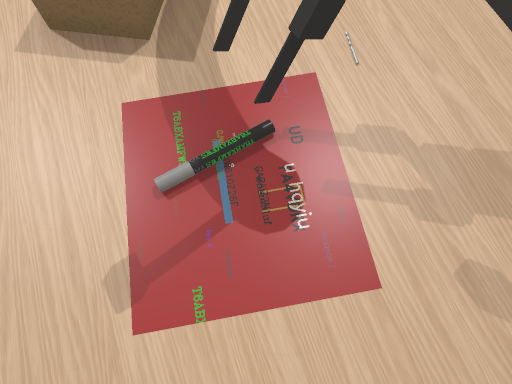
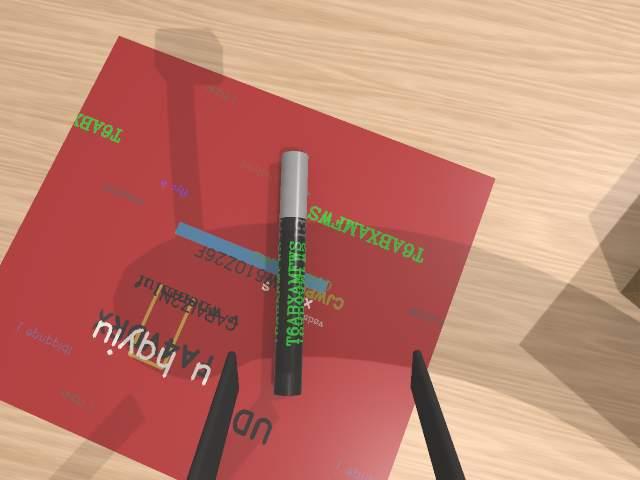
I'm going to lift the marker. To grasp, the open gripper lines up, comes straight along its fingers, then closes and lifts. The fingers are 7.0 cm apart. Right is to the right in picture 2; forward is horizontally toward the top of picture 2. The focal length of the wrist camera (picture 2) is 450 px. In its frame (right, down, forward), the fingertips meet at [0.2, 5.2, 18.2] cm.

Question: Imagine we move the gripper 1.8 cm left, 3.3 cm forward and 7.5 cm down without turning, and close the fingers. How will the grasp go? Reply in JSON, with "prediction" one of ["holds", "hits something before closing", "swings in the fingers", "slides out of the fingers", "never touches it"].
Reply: {"prediction": "holds"}

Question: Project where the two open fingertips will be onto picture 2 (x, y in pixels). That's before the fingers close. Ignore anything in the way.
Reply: [232, 295] and [353, 294]

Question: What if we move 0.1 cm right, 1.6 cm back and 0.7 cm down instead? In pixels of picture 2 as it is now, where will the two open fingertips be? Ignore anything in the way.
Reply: [242, 408] and [411, 407]

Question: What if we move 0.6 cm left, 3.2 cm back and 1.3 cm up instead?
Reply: [212, 464] and [404, 463]

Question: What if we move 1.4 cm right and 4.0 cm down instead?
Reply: [282, 359] and [424, 358]
